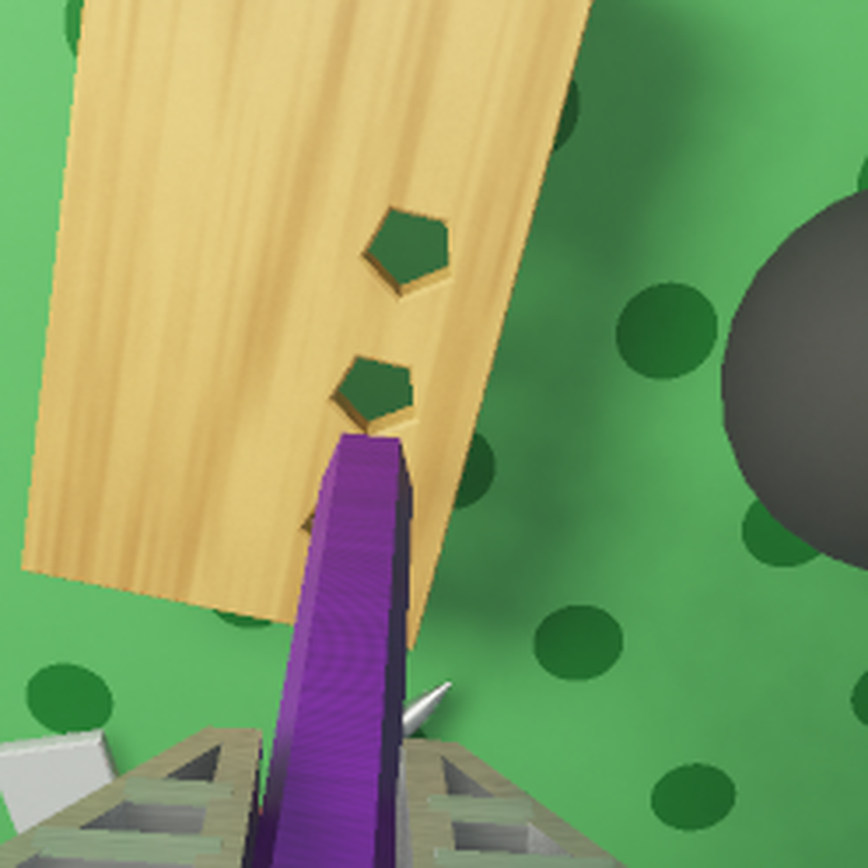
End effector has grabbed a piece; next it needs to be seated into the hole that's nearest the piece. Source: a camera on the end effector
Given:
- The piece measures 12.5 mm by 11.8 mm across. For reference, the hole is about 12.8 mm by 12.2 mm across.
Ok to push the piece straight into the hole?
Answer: No. Twist the piece 8° clockwise, as seen from its rear end. Then guide it straight in.
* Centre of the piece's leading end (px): (368, 471)
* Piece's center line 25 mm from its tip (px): (358, 557)
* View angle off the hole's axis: 22°
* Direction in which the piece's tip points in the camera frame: [0.02, -0.46, 0.89]
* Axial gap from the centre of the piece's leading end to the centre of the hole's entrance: 26 mm
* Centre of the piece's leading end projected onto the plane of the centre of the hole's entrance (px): (375, 397)
